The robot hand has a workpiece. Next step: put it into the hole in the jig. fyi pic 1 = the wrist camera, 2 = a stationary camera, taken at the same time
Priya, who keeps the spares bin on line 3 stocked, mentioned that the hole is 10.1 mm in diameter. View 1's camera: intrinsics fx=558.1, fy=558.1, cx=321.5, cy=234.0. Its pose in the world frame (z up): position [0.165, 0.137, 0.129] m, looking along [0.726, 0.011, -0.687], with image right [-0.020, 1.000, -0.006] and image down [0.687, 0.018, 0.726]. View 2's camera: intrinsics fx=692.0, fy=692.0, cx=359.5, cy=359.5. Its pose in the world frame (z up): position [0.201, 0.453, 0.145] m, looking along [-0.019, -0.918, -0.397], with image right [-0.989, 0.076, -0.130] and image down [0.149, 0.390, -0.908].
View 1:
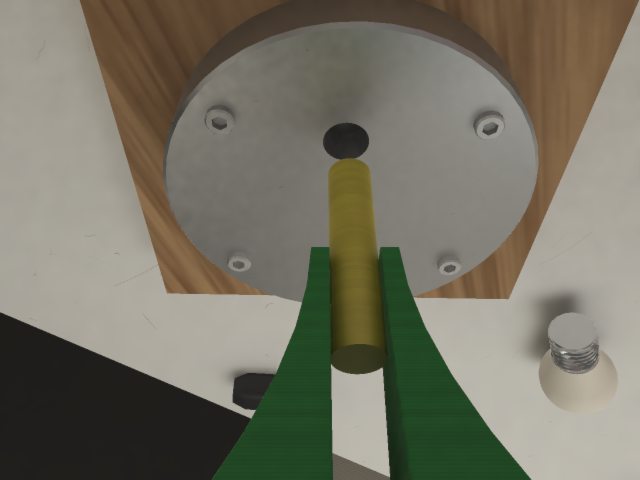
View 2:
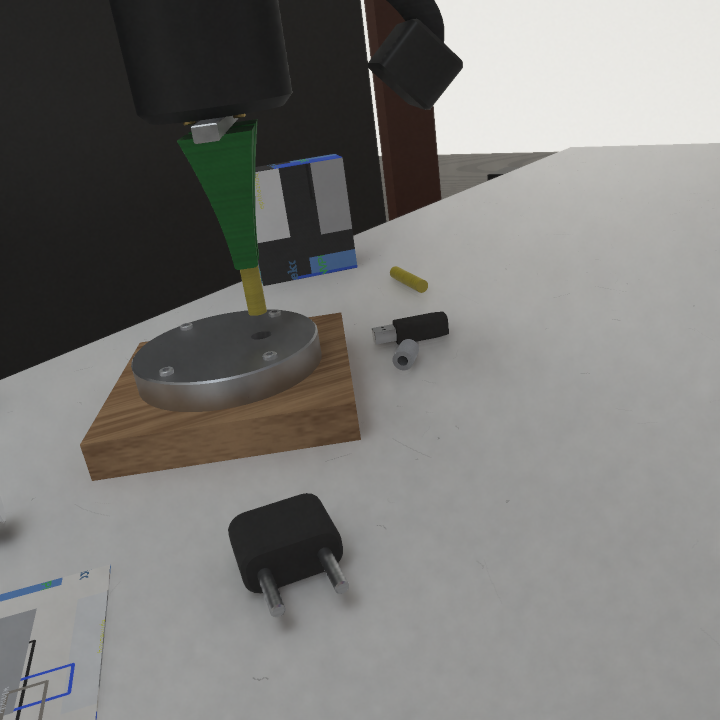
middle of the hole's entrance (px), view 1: (346, 142)
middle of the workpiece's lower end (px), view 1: (349, 175)
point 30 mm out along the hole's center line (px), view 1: (349, 244)
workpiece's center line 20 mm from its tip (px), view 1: (353, 248)
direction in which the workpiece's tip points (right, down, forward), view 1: [0.00, -0.72, 0.69]
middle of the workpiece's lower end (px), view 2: (257, 312)
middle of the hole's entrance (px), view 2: (261, 335)
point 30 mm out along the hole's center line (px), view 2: (249, 274)
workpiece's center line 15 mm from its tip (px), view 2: (251, 281)
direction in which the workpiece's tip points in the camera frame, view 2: [0.13, 0.91, 0.40]
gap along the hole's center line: 11.7 mm
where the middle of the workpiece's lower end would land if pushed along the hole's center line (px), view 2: (262, 335)
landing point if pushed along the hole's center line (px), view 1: (347, 139)
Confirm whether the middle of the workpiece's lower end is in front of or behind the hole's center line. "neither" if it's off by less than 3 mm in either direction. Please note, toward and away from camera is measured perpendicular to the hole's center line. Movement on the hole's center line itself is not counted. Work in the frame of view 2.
neither
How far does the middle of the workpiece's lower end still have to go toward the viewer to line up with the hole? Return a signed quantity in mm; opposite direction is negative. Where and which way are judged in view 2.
-0.4
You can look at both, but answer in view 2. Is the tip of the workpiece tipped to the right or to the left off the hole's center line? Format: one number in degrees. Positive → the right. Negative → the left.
0
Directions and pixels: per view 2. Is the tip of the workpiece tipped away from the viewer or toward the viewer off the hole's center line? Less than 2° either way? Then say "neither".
neither
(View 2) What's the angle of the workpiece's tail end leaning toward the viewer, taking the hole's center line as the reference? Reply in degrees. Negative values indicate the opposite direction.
0
